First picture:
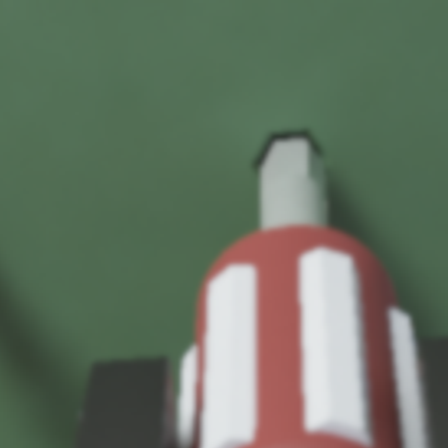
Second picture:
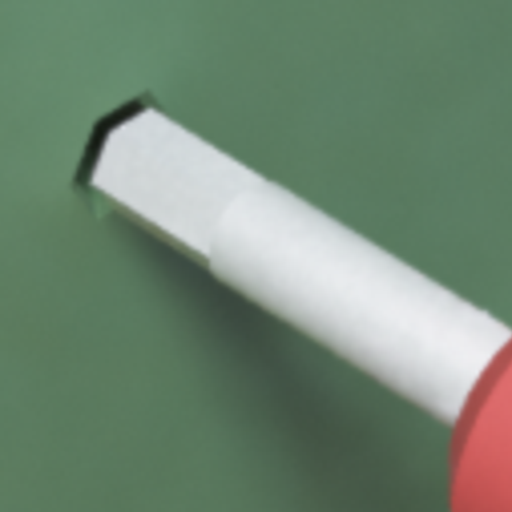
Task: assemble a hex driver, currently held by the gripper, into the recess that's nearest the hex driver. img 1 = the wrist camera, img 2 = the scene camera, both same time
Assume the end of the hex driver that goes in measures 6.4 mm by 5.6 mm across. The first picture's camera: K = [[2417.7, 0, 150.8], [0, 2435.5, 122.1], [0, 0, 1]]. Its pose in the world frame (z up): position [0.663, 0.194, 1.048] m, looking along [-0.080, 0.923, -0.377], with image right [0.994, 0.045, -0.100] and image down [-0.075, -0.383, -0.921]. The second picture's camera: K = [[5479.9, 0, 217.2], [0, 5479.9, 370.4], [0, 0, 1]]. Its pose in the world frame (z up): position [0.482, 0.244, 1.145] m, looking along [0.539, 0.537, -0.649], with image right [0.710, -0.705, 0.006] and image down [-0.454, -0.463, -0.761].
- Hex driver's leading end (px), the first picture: (292, 163)
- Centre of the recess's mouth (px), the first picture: (291, 162)
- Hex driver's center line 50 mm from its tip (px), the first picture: (300, 399)
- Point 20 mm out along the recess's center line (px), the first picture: (292, 245)
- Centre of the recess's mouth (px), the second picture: (122, 154)
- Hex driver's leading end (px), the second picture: (126, 155)
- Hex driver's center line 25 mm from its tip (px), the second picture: (438, 352)
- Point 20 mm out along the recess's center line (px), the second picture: (369, 311)
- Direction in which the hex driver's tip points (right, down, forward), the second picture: [-0.71, -0.46, 0.54]
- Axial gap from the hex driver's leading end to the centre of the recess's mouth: 0.2 mm
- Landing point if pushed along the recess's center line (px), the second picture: (124, 154)
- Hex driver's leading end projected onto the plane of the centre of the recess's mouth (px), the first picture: (292, 163)

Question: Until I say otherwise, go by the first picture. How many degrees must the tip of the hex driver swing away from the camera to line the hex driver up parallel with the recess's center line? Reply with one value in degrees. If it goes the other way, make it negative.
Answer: 0

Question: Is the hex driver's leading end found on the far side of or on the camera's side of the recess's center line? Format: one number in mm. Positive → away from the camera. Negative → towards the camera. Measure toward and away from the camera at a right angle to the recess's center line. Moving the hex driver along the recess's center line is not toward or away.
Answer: 0.0

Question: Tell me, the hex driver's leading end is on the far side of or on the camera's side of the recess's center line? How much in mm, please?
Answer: 0.0 mm

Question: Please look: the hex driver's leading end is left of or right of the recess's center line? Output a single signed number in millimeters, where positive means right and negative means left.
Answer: 0.2
